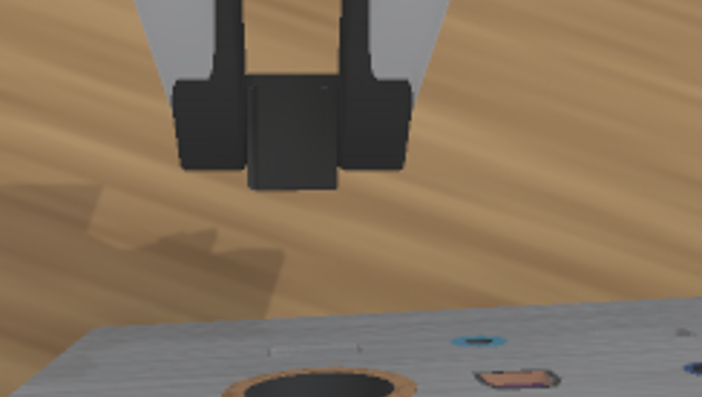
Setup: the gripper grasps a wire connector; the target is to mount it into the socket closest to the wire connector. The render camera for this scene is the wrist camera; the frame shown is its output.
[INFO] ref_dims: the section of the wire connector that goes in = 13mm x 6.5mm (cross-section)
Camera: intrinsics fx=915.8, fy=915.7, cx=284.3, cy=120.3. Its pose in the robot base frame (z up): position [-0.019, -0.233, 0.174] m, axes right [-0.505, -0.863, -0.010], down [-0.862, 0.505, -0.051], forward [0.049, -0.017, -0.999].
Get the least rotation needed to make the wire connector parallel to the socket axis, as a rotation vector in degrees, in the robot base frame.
[2, 3, 3]
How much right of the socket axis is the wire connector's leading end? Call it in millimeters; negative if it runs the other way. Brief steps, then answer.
Leading end at [292, 189], socket at [314, 349]
Gap along the axis ≈ 24.3 mm
Pushed straight in, it lands at [300, 347]
Its miss has a component of 13.9 px left
Scale that way ≈ 6.57 px/mm
Offset = 13.9 / 6.57 = 2.1 mm
Answer: -2.1
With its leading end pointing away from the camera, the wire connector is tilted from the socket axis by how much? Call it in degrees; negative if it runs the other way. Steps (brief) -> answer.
If it were straight, the wire connector would be seen about 89° from end-on
It's seen about 85° from end-on
Its back end leans 89 - 85 = 4° closer to the camera, so its leading end points farther from the camera
Answer: 4
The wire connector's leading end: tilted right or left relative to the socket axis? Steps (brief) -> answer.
Leading end at [292, 189]
10 mm back along its center line: [292, 124]
If it were straight, that would be at [288, 124]
The difference has a component of 3.2 px right
At about 6.45 px/mm, that's 3.2 / 6.45 = 0.5 mm
Its back end leans asin(0.5 / 10) = 3° that way, so its leading end points left
Answer: left
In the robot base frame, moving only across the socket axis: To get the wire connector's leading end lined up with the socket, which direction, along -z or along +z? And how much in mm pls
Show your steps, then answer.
Move right ≈ 2.1 mm, along [-0.46, -0.89, 0.00]
Move farther from the camera ≈ -2.3 mm, along [0.00, 0.00, -1.00]
z: 2.1 × 0.0 + -2.3 × -1.0 = 2.3 mm
Answer: 2.3 mm +z
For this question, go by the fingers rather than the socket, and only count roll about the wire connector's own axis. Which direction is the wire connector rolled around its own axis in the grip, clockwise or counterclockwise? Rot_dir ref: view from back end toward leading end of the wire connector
counterclockwise
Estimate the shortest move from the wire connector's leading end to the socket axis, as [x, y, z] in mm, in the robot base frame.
[-1.0, -1.9, 2.3]
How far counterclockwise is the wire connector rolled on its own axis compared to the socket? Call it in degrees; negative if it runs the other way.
17
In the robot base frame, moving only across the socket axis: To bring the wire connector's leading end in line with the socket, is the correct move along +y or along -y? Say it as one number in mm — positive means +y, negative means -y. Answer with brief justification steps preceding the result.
Move right ≈ 2.1 mm, along [-0.46, -0.89, 0.00]
Move farther from the camera ≈ -2.3 mm, along [0.00, 0.00, -1.00]
y: 2.1 × -0.89 + -2.3 × 0.0 = -1.9 mm
Answer: -1.9
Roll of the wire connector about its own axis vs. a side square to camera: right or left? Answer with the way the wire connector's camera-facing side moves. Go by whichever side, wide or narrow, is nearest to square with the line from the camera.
right
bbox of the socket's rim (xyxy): [268, 343, 361, 357]
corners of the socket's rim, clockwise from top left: [269, 347], [358, 343], [361, 352], [268, 357]
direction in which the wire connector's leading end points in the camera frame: [0.00, 1.00, 0.01]
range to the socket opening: 14.3 cm
